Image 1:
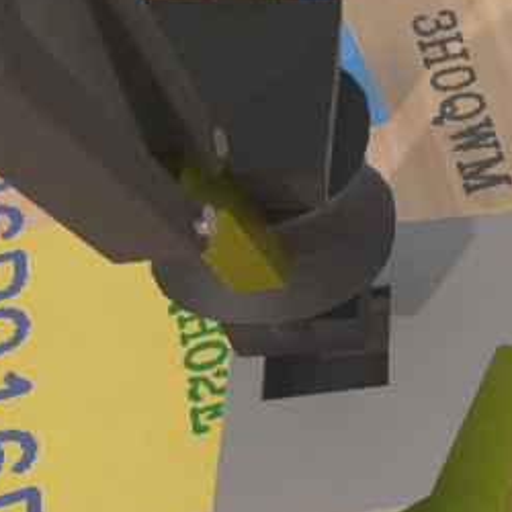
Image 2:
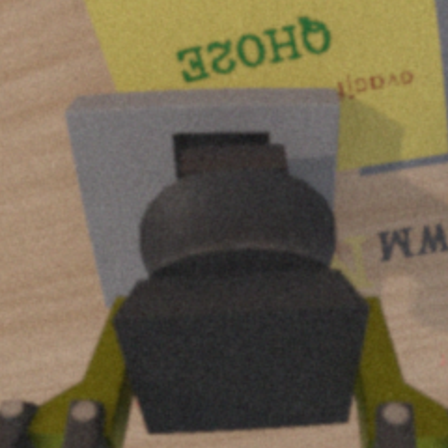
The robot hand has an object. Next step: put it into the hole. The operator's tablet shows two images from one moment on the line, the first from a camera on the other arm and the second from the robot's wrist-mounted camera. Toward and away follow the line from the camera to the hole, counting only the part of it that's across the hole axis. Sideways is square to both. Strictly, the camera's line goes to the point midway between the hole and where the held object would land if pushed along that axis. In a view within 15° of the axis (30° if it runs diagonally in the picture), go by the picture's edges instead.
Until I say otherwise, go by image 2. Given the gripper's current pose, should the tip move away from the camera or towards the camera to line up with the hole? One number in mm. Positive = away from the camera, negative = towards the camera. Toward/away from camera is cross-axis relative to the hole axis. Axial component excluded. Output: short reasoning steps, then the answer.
Image 2: tip at x=235, y=184, hole at x=222, y=175
Image 1: tip at x=309, y=307, hole at x=328, y=340
Let g be the gap along the axis, d the offset away from image 2's camera, and s the offset to the right in image 2
s ≈ 4.0 mm
In image 2 it looks 2.1 mm out along the axis: 0.48 g + 0.88 d - 0.02 s = 2.1
In image 1 it looks 8.6 mm out along the axis: 0.59 g - 0.51 d + 0.63 s = 8.6
Solving: g = 8.5 mm, d = -2.1 mm
=> 2.1
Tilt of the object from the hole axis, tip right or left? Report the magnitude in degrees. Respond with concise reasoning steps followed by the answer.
Tip at x=235, y=184
50 mm back along its center line: x=241, y=314
If it were straight, that would be at x=222, y=298
The difference has a component of 21.0 px right
At about 4.54 px/mm, that's 21.0 / 4.54 = 4.6 mm
Its tail end leans asin(4.6 / 50) = 5° that way, so its tip points left
=> left, 5°
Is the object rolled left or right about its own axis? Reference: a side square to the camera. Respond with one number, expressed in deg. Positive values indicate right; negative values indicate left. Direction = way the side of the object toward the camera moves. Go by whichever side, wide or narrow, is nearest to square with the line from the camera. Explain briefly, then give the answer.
Across its tip, its midline runs from x=189, y=186 to x=281, y=182
Square to the camera, that would run from x=189, y=186 to x=281, y=182
So it's rolled about 0°
=> 0
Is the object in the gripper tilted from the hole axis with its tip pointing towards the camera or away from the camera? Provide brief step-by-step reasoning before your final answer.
Tip at x=235, y=184
50 mm back along its center line: x=241, y=314
If it were straight, that would be at x=222, y=298
The difference has a component of 14.6 px away from the camera
At about 3.42 px/mm, that's 14.6 / 3.42 = 4.3 mm
Its tail end leans asin(4.3 / 50) = 5° that way, so its tip points towards the camera
=> towards
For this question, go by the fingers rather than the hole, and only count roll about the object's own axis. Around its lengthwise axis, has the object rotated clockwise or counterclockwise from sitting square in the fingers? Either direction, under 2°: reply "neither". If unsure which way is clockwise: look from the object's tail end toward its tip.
neither
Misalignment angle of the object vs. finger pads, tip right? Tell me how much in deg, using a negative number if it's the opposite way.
-4
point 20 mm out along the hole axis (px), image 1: x=296, y=295
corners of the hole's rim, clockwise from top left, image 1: x=272, y=299, x=389, y=286, x=386, y=384, x=263, y=399
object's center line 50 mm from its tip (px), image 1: x=244, y=151
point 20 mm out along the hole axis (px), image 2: x=217, y=210
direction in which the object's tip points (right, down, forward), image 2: [-0.08, -0.72, 0.69]
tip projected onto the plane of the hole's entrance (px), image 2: x=237, y=170
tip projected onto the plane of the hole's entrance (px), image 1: x=322, y=326
